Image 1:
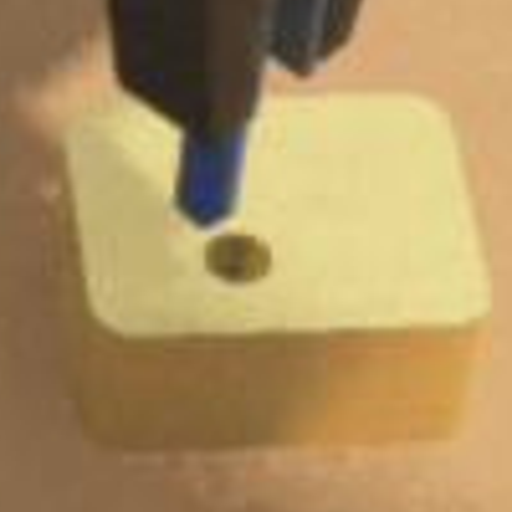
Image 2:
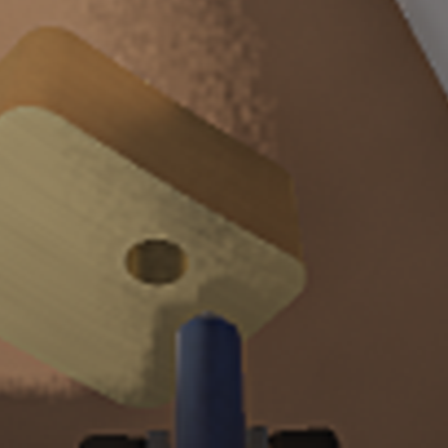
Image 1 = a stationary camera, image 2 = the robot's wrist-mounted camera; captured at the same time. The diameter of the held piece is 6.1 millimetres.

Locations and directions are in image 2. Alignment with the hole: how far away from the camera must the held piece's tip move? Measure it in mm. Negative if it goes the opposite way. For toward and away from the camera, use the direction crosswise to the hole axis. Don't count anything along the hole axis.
-1
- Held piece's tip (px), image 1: [202, 225]
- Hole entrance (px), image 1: [237, 257]
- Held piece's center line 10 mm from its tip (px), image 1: [212, 153]
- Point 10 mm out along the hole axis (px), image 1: [248, 187]
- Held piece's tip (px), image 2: [207, 314]
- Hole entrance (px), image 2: [156, 262]
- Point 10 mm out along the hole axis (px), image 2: [153, 323]
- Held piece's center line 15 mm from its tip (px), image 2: [209, 417]
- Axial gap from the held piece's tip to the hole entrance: 8 mm
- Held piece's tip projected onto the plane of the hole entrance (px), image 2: [207, 267]
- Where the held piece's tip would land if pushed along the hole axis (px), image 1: [194, 280]
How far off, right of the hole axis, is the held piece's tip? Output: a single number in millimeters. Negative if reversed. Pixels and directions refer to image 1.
-4
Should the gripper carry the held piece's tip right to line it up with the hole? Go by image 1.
Yes
